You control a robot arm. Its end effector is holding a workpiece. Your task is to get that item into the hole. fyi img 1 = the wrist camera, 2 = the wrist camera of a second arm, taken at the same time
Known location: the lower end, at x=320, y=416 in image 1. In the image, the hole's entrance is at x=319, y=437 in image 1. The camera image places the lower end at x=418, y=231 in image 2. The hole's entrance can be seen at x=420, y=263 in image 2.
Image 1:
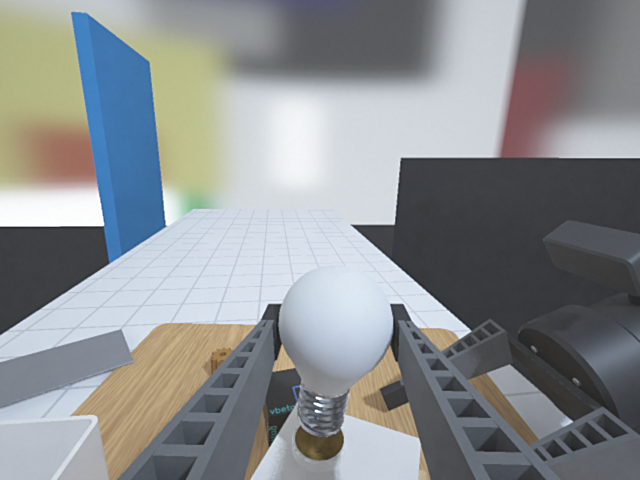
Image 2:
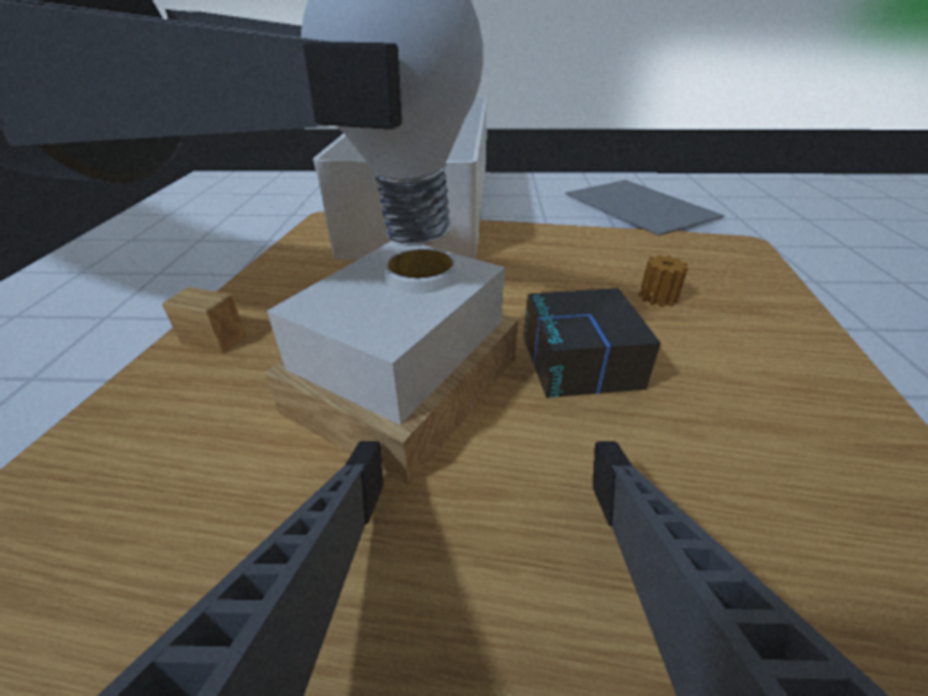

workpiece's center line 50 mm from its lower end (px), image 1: x=333, y=335
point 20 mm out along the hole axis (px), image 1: x=320, y=407
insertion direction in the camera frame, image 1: [-0.03, 0.97, 0.25]
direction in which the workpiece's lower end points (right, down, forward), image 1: [-0.12, 0.95, 0.28]
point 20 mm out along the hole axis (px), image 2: x=417, y=215
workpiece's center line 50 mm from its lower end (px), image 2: x=399, y=87
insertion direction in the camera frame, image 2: [0.01, 0.80, 0.60]
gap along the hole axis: 13.7 mm
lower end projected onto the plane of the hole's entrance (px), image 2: x=420, y=263
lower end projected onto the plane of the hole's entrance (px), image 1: x=319, y=437
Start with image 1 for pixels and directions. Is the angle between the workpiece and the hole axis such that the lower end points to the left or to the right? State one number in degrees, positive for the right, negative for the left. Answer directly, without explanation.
-6
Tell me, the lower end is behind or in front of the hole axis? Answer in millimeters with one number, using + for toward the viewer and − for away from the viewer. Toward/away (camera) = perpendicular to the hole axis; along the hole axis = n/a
-0.2
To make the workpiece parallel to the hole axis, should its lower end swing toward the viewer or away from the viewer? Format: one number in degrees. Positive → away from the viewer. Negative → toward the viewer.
-2
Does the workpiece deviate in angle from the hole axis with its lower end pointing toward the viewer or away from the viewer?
away
